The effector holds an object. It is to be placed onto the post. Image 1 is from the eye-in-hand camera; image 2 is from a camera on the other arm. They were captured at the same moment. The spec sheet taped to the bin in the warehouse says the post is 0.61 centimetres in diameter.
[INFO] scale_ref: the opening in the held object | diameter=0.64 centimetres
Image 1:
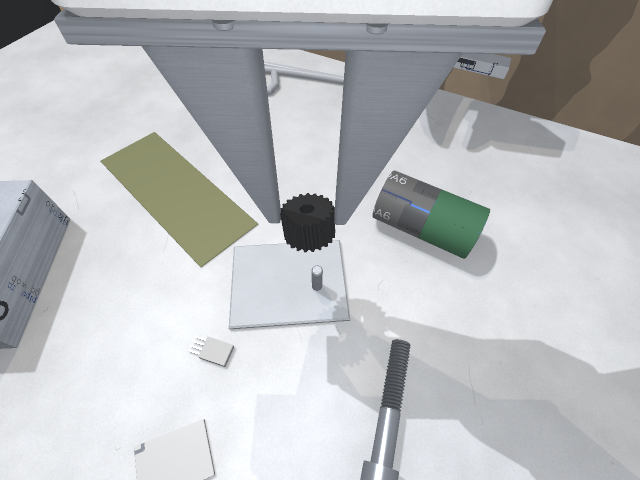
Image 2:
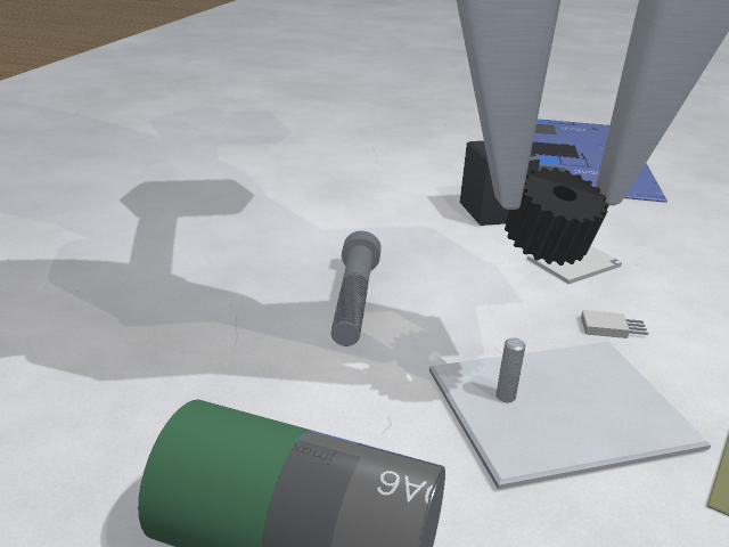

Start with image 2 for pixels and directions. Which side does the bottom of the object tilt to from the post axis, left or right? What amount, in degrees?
left, 10°
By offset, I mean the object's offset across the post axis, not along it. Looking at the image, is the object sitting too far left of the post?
No
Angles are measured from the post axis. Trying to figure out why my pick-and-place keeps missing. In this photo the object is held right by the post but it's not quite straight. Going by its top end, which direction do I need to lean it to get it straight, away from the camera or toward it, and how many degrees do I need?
Away from the camera, 11°
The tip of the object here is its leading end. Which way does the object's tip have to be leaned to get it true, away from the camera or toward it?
Toward
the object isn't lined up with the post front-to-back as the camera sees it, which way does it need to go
forward, toward the camera
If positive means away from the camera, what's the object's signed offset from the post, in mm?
+2 mm
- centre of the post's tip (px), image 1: (317, 269)
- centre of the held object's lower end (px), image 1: (309, 234)
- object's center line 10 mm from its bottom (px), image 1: (307, 217)
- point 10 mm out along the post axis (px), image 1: (317, 260)
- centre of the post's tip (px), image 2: (515, 342)
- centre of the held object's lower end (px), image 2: (545, 236)
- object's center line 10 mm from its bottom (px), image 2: (558, 207)
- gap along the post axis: 34 mm
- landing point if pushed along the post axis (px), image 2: (526, 341)
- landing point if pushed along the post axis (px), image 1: (310, 270)
